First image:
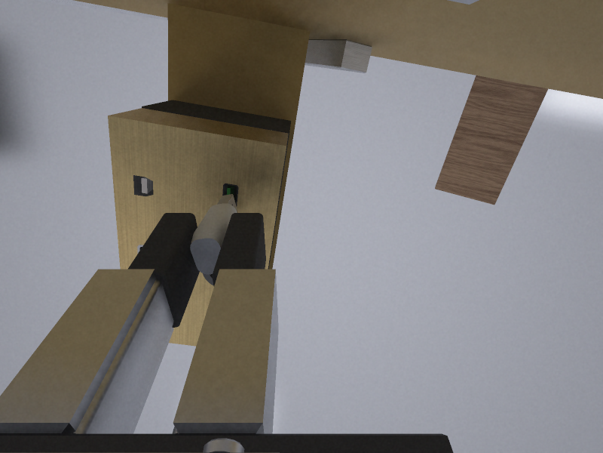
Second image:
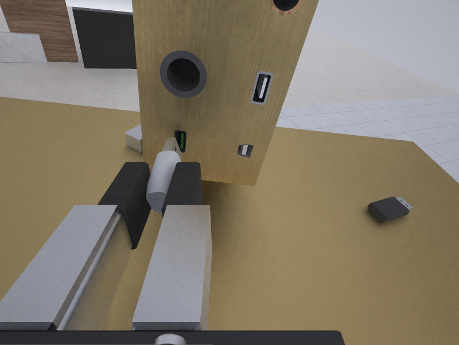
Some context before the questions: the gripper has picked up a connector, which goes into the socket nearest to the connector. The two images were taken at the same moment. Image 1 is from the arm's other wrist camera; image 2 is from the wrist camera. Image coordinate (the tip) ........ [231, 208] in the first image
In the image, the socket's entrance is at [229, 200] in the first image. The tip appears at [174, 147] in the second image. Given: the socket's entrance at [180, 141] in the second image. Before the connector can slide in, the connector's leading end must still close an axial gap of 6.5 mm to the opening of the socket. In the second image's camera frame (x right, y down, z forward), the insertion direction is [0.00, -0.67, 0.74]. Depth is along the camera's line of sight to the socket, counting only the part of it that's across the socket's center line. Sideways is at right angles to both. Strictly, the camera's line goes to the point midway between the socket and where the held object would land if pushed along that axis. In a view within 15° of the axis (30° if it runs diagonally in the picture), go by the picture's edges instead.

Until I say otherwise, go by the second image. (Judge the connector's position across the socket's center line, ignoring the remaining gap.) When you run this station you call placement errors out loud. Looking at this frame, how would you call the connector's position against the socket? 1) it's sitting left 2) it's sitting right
1

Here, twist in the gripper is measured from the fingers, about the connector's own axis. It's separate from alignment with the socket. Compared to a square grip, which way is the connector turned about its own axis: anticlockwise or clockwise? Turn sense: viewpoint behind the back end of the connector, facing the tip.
anticlockwise

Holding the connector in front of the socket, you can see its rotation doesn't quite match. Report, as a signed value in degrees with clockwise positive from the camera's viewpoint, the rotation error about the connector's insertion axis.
-19.4 degrees

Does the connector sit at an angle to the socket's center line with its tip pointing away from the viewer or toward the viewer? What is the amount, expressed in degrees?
0.0°
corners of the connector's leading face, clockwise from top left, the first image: [221, 195], [233, 193], [240, 221], [229, 223]
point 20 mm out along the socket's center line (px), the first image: [219, 219]
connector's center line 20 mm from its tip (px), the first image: [220, 231]
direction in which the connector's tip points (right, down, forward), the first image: [0.00, -0.43, 0.90]
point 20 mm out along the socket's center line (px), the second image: [174, 166]
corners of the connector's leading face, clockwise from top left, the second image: [166, 137], [175, 136], [182, 155], [174, 156]
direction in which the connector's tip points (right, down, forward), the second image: [0.00, -0.67, 0.74]
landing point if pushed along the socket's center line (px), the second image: [176, 139]
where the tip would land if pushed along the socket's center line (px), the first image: [234, 202]
